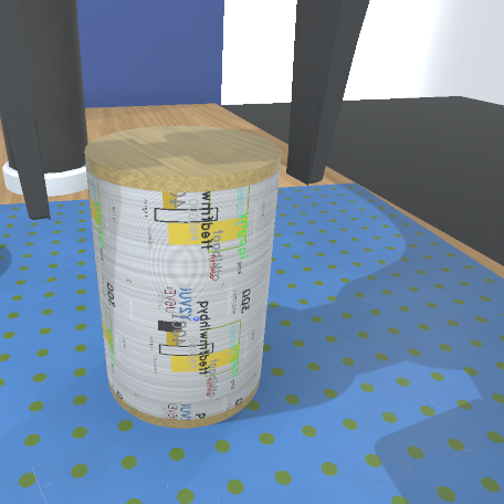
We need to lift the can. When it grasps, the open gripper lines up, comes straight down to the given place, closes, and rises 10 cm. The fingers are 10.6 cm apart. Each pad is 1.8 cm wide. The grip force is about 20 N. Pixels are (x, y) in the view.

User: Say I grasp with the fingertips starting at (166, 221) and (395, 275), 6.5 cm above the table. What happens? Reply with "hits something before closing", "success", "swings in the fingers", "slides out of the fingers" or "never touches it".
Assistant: hits something before closing
